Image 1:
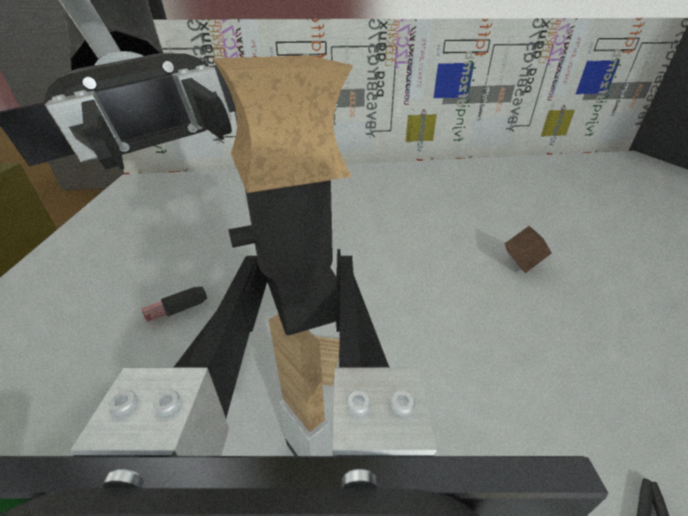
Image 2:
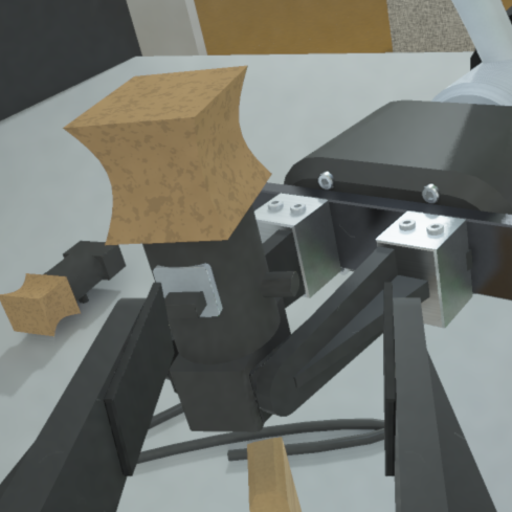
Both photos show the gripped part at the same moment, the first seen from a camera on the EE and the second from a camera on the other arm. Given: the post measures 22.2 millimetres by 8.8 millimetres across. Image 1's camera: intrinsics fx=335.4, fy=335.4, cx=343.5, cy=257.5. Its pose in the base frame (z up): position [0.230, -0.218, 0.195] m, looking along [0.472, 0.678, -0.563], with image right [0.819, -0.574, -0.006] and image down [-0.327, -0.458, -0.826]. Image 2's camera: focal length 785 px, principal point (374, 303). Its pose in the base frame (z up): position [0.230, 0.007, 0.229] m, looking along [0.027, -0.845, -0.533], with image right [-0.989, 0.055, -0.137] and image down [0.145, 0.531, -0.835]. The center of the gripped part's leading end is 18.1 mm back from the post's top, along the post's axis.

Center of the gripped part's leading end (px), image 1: (299, 298)
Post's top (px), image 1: (292, 325)
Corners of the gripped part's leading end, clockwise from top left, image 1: (266, 278), (310, 268), (338, 321), (286, 337)
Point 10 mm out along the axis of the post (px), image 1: (289, 306)
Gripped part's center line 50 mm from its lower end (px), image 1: (284, 151)
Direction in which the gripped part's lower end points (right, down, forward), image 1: [0.00, 0.82, 0.57]
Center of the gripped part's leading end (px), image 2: (245, 388)
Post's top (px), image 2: (264, 465)
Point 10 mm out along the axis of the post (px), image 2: (255, 433)
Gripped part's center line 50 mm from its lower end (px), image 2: (189, 192)
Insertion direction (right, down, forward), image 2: [0.14, 0.83, 0.53]
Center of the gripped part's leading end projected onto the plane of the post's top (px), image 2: (262, 446)
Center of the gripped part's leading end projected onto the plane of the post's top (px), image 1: (303, 335)
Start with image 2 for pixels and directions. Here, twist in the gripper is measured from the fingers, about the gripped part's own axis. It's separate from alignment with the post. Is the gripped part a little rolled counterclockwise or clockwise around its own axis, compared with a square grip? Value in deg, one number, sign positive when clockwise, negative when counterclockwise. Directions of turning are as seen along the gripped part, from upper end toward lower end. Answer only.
-22
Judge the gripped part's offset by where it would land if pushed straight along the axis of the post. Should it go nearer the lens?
Yes
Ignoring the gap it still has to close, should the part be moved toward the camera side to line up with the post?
Yes
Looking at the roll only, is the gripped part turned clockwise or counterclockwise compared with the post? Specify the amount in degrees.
Clockwise, 19°
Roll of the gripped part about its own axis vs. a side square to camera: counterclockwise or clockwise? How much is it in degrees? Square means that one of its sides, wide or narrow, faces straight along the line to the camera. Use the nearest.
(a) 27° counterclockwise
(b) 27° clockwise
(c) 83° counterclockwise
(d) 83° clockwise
b
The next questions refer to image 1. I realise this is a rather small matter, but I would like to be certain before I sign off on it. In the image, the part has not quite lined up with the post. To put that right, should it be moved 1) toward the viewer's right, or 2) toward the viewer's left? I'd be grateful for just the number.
2
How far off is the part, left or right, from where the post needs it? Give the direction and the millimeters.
3.7 mm right
